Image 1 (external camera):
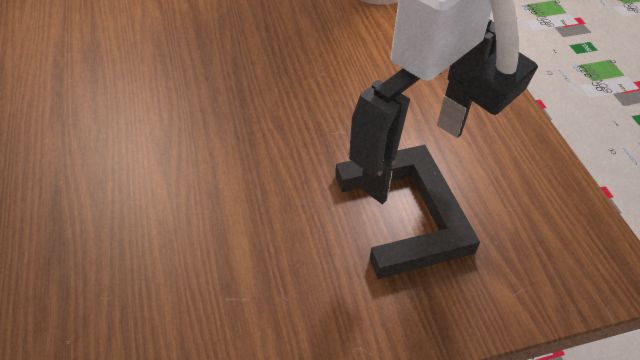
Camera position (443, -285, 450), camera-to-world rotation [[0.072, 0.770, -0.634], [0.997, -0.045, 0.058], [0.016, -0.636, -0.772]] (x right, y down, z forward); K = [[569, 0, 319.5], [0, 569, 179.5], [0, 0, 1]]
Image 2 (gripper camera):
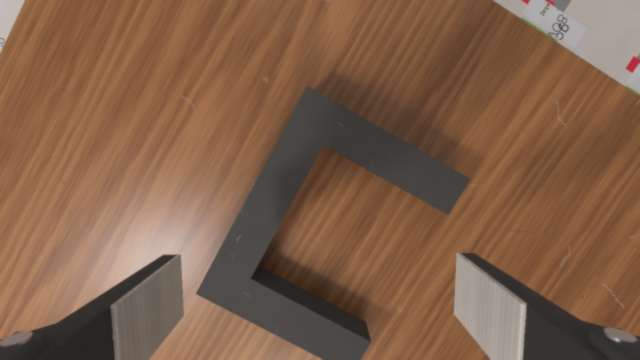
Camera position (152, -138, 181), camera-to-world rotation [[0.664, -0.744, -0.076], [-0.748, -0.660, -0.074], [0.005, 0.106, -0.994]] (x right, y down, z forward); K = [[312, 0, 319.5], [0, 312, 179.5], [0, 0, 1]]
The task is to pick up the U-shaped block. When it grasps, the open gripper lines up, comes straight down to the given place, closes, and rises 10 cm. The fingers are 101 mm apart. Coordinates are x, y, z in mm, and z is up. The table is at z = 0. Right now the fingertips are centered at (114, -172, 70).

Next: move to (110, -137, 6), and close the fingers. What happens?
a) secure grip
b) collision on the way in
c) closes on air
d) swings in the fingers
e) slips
a
